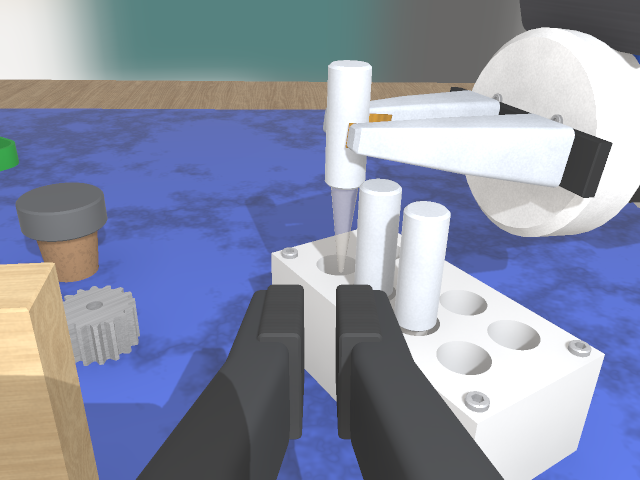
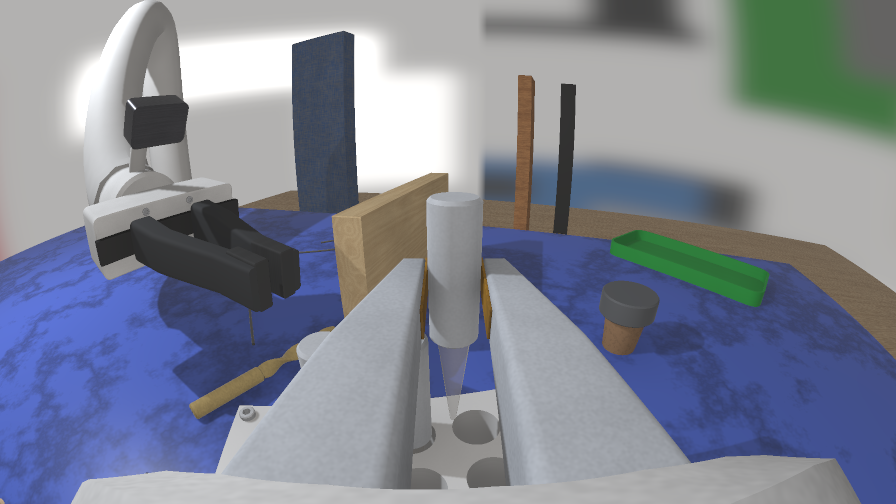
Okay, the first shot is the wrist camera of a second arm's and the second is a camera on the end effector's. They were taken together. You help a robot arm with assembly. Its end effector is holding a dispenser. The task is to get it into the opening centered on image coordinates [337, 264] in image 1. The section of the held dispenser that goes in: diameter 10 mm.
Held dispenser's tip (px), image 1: (340, 271)
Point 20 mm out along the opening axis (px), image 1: (339, 218)
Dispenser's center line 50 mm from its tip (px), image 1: (346, 144)
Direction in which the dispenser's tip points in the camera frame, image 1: [-0.02, 0.89, 0.45]
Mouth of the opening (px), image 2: (476, 426)
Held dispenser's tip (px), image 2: (452, 418)
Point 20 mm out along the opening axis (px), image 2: (479, 385)
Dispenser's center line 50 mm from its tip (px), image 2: (454, 293)
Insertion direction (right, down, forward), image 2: [0.00, 0.94, 0.35]
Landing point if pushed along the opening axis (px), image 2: (452, 421)
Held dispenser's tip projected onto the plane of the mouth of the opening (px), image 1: (340, 275)
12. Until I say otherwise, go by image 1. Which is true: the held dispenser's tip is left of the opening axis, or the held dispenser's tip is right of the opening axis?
Right
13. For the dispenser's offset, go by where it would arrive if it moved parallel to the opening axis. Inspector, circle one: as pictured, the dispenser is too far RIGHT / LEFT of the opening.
Right
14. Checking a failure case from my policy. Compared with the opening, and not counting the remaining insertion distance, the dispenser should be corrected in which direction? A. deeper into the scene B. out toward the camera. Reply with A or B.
A
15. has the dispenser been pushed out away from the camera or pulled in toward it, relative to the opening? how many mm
pulled in toward the camera, 8 mm
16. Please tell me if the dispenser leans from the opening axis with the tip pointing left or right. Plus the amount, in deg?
0°
